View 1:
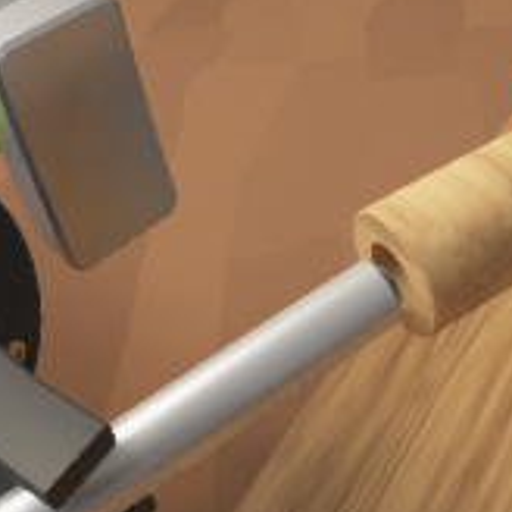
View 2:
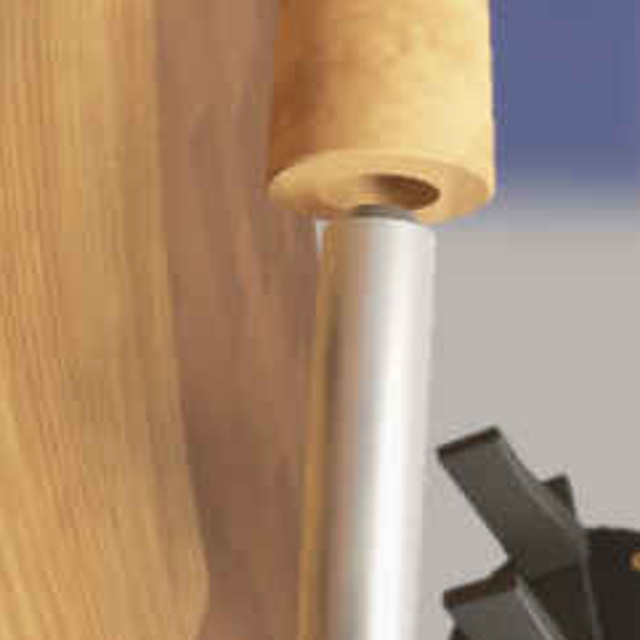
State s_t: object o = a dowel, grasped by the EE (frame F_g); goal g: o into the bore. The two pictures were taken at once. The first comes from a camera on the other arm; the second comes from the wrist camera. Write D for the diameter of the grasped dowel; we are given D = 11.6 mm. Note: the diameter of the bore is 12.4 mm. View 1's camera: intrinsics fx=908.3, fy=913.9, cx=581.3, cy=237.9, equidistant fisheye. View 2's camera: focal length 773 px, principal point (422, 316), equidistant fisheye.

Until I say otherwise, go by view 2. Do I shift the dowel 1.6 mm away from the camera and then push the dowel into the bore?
No. That move goes the wrong way. Tilt the dowel's tail end 3° right, pivoting on its leading end. Move the dowel 1.6 mm toward the camera. Then guide it straight in.
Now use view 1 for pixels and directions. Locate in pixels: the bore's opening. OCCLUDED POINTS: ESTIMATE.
(392, 276)
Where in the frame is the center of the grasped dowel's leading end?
(389, 286)
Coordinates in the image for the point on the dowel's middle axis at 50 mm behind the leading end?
(124, 462)
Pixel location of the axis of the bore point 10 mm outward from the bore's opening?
(341, 306)
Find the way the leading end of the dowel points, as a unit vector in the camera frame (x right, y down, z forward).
[0.71, -0.49, 0.50]
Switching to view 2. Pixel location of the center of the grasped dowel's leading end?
(379, 215)
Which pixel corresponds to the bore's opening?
(379, 195)
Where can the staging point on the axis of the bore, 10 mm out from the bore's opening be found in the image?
(378, 291)
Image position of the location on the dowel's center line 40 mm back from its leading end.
(358, 608)
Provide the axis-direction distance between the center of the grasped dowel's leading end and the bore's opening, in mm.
1.7 mm
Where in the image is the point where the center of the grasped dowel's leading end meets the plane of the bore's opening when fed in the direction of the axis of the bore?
(380, 200)
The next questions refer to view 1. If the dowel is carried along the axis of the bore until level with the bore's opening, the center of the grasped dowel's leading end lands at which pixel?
(398, 281)
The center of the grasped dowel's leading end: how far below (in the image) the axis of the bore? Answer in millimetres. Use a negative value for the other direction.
1.1
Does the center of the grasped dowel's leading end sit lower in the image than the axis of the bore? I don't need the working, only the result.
yes
